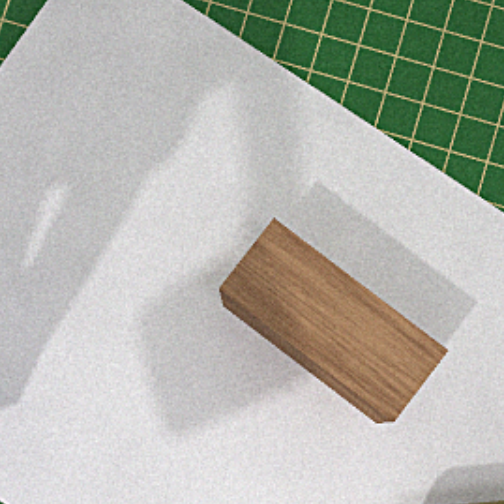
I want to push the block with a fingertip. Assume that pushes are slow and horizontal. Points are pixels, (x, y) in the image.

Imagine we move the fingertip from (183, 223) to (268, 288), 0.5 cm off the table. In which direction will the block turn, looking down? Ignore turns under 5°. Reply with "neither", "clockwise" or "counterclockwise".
neither
